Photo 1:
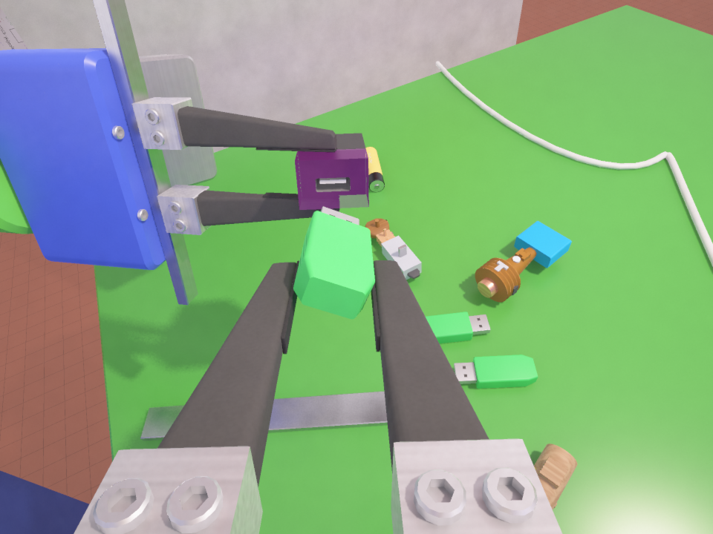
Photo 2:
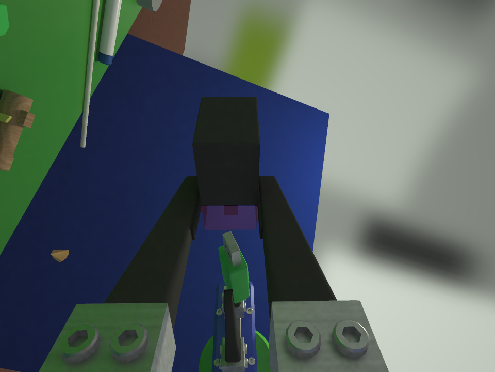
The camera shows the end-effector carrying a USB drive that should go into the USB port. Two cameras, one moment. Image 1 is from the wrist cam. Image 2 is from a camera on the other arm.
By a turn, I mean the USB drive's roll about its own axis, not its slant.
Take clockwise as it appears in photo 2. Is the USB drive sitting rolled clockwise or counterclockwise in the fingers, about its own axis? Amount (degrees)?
counterclockwise, 21°
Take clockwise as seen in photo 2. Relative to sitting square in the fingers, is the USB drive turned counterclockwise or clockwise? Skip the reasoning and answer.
counterclockwise
